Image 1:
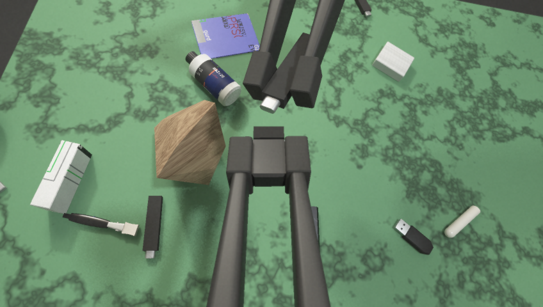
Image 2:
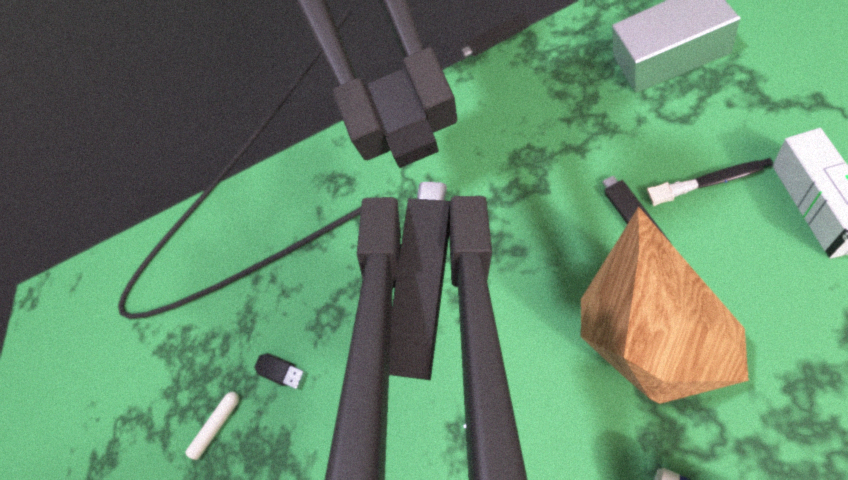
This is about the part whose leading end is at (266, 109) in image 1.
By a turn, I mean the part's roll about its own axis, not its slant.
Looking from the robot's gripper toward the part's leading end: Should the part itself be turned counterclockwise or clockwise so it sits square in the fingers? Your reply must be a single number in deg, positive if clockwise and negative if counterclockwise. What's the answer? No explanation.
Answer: 7
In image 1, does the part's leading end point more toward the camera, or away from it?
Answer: Toward
